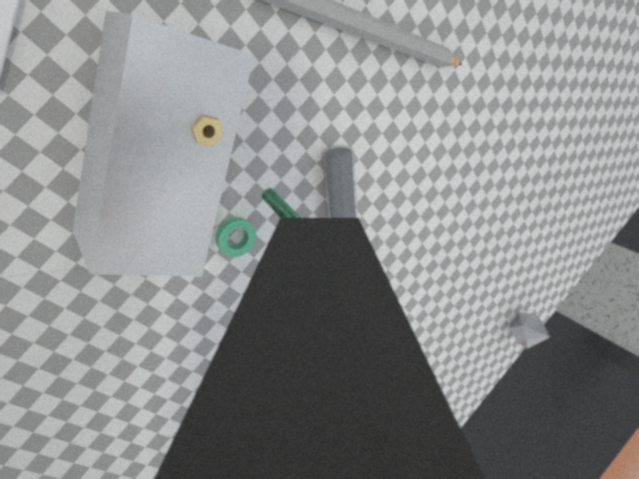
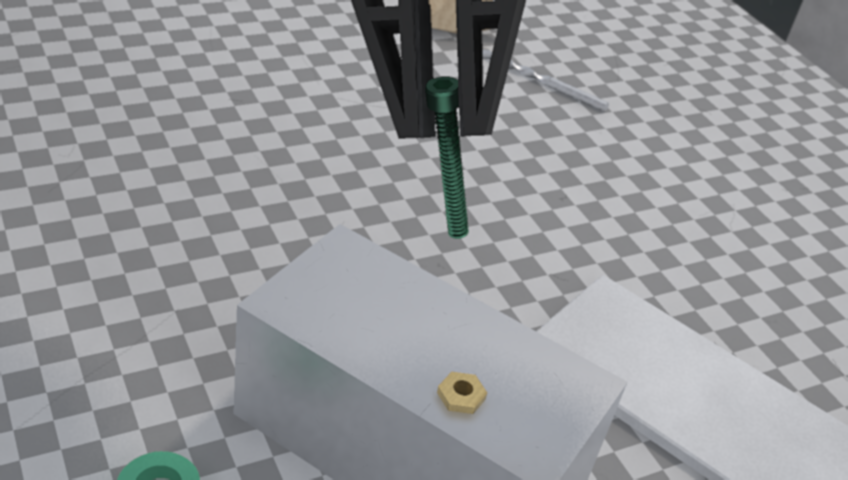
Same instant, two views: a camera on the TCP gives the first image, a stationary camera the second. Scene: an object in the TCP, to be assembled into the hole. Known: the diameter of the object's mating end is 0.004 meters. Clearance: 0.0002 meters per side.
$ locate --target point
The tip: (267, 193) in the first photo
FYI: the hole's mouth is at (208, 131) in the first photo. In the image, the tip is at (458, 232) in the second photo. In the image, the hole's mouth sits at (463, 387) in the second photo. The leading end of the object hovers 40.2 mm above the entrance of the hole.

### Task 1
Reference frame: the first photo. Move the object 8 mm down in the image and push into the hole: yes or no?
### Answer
No. That move goes the wrong way. Tilt the object's rear end 2.7° left and 13.7° up in the image, pivoting on its tip. Shift the object 8 mm up in the image. Then guide it straight in.
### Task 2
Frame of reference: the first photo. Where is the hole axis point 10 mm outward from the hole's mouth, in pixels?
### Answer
(220, 138)
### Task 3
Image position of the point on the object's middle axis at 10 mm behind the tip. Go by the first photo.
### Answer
(287, 213)
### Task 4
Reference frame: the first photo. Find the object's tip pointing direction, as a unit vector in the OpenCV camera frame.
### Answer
[-0.56, -0.57, 0.60]
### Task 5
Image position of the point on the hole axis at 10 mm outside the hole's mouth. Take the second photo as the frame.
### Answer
(471, 355)
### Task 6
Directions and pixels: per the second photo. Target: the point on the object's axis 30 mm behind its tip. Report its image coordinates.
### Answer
(443, 93)
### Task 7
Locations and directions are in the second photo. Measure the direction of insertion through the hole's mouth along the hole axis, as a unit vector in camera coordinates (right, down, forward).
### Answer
[-0.14, 0.75, 0.64]
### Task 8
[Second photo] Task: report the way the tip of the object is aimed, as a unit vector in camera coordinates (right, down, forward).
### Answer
[0.10, 0.76, 0.64]
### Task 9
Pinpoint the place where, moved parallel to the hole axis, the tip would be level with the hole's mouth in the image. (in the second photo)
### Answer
(427, 378)
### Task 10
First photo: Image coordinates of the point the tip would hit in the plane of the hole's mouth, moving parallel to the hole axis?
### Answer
(212, 155)
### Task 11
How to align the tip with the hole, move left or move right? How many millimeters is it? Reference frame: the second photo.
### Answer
Right, 8 mm
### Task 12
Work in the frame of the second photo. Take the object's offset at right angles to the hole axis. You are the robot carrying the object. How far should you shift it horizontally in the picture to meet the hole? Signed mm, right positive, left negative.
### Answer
+8 mm
